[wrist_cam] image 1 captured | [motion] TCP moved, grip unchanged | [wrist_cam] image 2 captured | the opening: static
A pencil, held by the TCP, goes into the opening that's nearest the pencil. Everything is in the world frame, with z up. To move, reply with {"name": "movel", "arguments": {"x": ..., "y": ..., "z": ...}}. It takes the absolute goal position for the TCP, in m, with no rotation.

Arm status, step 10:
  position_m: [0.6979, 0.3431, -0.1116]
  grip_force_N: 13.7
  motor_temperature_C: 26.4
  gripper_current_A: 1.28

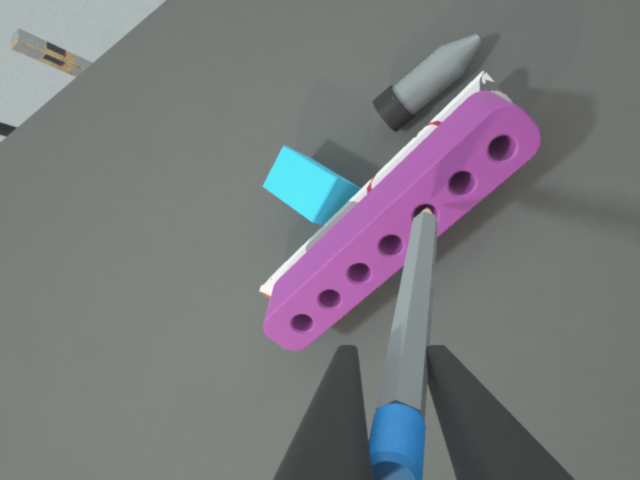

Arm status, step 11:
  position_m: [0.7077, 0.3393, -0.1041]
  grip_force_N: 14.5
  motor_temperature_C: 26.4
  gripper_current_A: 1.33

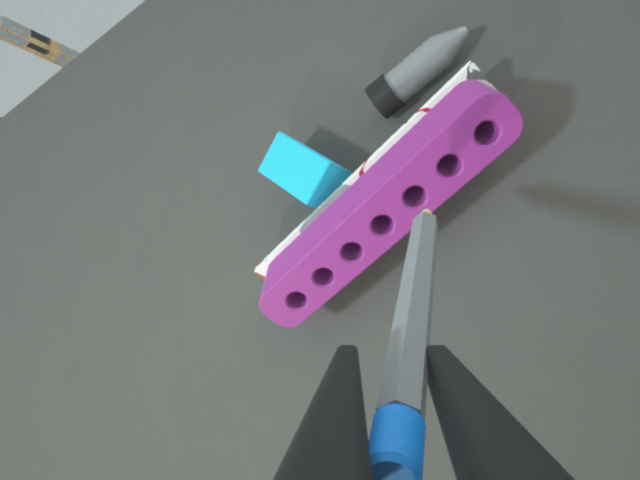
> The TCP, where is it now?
[0.7077, 0.3393, -0.1041]
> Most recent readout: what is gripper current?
1.33 A
